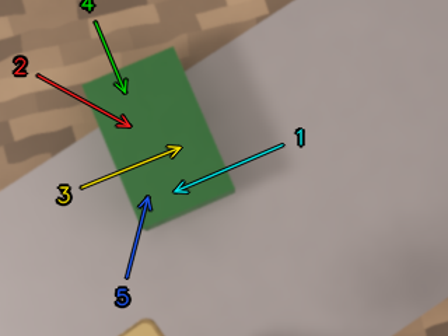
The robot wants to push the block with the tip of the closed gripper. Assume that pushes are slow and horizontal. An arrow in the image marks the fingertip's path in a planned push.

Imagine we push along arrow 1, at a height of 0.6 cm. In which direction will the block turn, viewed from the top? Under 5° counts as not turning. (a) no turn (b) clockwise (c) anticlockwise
b
